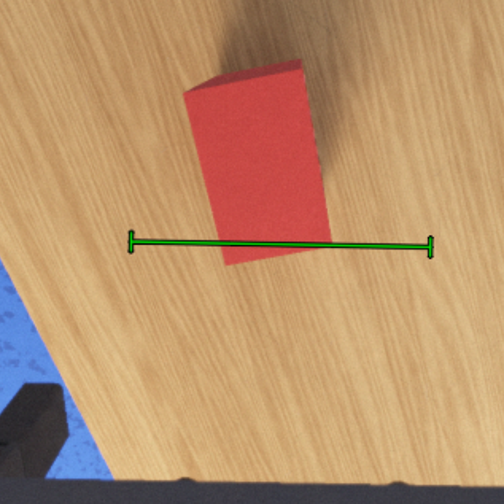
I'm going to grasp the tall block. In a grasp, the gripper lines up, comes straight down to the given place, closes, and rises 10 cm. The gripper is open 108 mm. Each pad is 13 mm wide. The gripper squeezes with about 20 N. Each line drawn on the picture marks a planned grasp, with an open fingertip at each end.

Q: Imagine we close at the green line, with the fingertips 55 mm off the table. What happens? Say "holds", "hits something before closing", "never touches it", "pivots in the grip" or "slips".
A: slips
